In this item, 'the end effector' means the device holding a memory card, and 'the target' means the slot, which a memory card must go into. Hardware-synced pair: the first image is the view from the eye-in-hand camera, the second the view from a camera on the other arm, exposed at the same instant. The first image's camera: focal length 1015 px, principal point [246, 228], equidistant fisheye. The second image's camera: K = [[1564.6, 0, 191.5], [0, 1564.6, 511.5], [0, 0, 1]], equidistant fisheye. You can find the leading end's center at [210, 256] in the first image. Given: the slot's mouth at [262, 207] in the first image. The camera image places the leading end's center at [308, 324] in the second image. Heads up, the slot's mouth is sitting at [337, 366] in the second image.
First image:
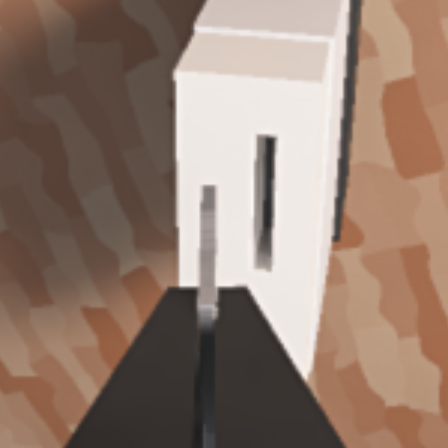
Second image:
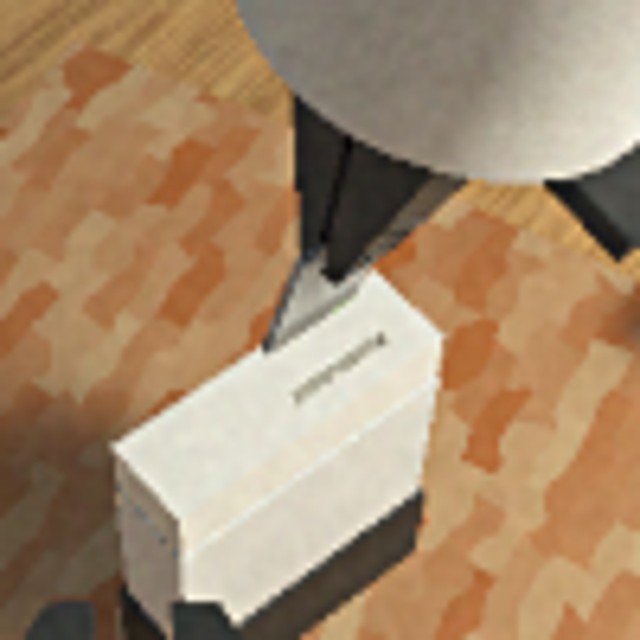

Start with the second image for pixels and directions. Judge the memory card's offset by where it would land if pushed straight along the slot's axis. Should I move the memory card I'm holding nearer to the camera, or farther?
I should move it nearer.
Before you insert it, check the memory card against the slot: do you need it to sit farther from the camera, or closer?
Closer
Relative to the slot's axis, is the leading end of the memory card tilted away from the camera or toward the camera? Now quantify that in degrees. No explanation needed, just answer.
Away, 3 deg
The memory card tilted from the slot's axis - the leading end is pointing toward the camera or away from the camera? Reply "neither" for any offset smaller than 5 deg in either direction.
neither
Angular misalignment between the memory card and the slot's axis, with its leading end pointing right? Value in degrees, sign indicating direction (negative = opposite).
-11
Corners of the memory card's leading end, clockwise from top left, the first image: [201, 184], [216, 184], [219, 323], [205, 323]
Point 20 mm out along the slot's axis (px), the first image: [242, 284]
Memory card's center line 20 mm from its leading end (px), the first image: [209, 332]
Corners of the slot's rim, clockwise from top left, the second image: [285, 393], [378, 330], [388, 339], [295, 403]
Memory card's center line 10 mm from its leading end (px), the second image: [319, 297]
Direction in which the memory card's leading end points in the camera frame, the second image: [-0.16, 0.42, 0.89]
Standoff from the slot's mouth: 10.3 mm
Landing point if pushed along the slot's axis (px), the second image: [306, 354]
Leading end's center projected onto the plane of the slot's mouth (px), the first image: [222, 219]
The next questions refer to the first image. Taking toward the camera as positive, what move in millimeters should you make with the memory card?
4.3 mm
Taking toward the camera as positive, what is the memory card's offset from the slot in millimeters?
-4.3 mm
